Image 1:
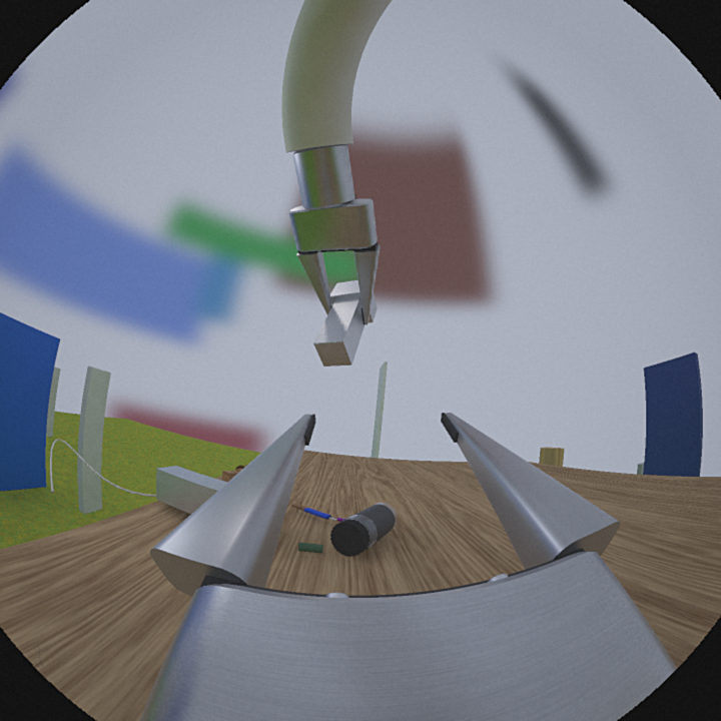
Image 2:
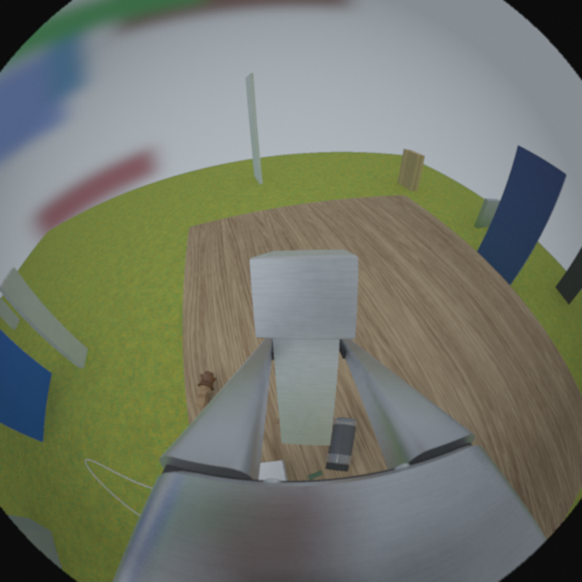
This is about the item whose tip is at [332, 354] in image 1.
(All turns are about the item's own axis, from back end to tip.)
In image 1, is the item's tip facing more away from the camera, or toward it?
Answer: toward
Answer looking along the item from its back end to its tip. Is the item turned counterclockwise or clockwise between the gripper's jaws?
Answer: clockwise
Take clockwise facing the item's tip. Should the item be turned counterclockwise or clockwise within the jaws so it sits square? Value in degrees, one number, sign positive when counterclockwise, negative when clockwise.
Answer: -8.0
